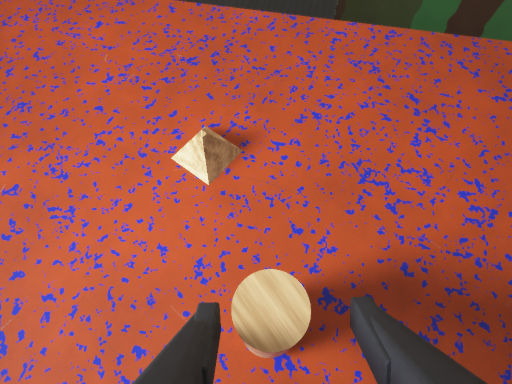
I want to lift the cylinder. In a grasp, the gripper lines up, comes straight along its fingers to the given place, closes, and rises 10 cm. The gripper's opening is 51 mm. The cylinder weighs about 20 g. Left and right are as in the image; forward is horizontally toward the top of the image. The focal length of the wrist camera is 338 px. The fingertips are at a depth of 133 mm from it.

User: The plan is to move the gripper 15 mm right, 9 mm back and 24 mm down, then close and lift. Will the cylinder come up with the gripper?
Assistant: No.

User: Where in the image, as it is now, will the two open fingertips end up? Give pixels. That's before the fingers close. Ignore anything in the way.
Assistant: [259, 345] and [374, 341]
